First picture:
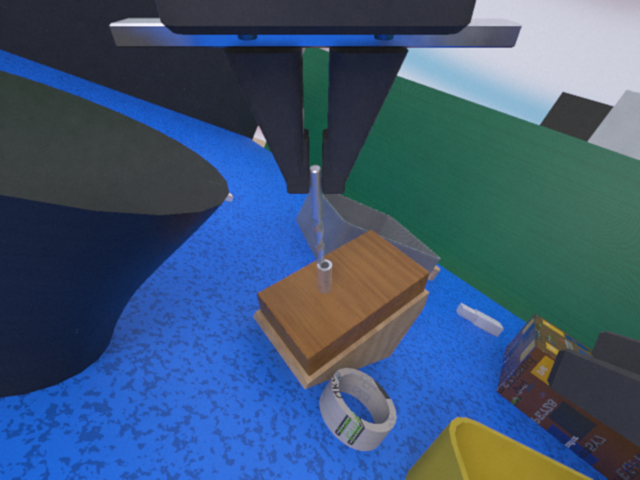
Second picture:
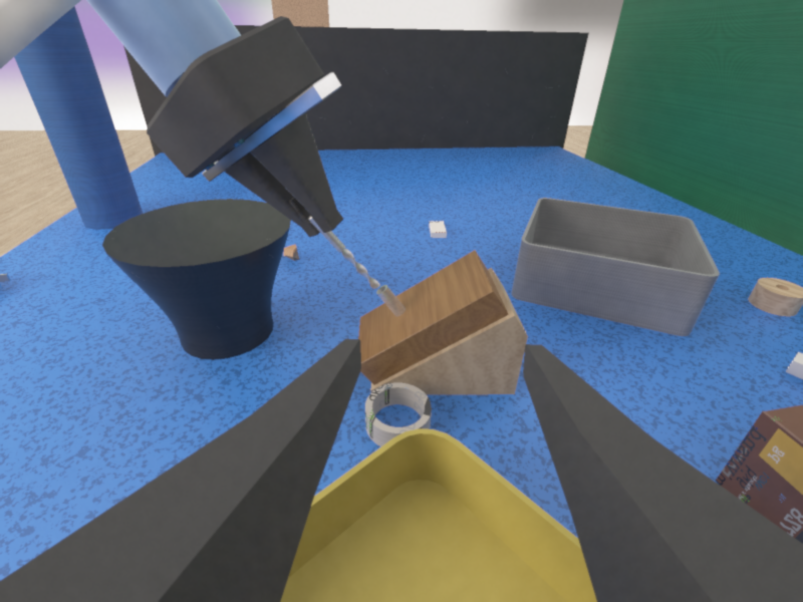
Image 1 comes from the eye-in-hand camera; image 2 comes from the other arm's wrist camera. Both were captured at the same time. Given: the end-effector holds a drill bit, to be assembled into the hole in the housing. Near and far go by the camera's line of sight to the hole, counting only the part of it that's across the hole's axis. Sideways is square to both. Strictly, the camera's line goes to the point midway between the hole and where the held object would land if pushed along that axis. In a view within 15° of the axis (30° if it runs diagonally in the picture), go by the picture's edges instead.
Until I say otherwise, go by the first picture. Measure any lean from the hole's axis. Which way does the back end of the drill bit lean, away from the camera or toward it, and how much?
Toward the camera, 2.4 degrees.

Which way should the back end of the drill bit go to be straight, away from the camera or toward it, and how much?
Away from the camera, 2.4 degrees.

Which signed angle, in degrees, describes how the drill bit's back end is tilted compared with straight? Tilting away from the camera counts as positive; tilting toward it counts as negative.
-2.4°

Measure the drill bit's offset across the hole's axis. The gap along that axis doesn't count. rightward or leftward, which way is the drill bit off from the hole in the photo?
leftward

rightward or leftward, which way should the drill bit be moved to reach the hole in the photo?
rightward

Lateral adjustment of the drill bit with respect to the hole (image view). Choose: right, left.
Right
